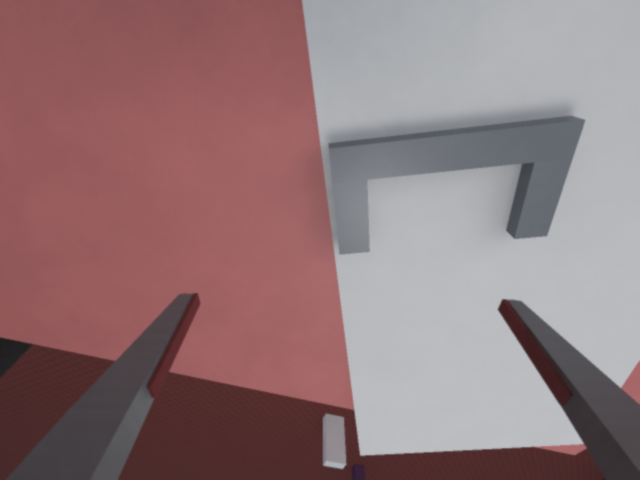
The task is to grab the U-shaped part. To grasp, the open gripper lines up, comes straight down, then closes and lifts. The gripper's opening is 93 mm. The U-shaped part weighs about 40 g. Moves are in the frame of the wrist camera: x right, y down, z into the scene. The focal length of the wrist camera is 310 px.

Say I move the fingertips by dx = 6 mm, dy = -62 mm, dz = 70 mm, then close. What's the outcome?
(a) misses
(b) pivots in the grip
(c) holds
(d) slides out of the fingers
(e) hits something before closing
e

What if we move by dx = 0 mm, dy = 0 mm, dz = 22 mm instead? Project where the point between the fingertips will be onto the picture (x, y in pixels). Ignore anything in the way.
(344, 289)

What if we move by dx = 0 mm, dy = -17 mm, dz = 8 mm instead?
(347, 247)

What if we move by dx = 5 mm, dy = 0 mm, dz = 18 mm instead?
(358, 291)

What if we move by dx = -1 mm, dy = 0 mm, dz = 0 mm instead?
(345, 300)
